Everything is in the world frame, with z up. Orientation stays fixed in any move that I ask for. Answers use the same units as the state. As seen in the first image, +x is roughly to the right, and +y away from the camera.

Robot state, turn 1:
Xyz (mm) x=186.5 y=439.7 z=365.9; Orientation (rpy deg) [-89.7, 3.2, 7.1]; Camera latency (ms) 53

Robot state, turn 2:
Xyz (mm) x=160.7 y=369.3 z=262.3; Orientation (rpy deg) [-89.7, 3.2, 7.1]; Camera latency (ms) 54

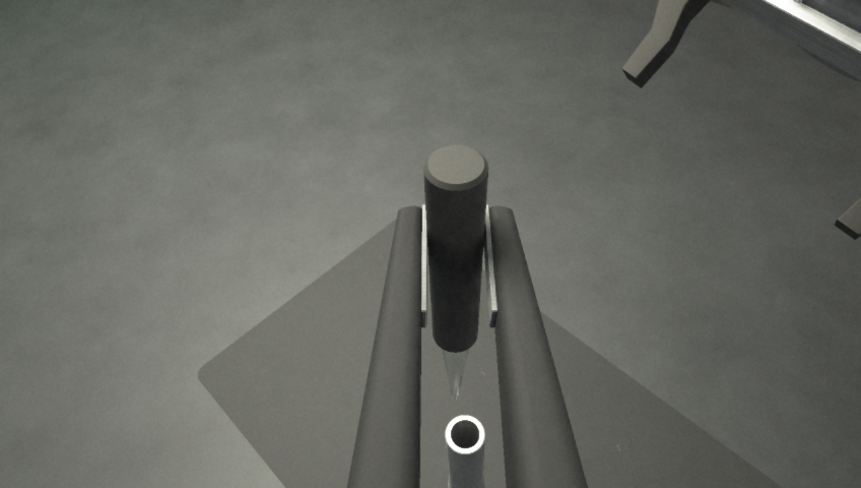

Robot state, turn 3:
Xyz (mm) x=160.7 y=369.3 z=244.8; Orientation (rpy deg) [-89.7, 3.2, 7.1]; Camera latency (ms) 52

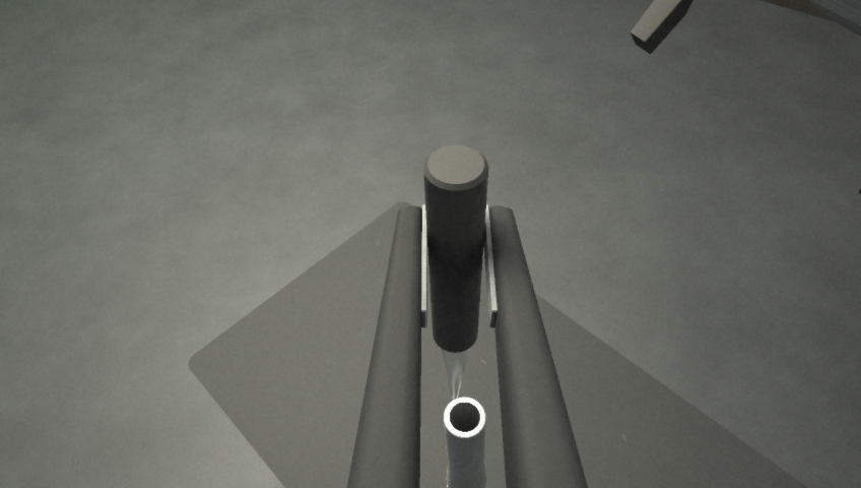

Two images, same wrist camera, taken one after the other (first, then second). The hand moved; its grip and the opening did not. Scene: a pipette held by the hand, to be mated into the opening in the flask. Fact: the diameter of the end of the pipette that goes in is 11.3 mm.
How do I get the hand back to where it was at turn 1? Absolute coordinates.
x=186.5 y=439.7 z=365.9
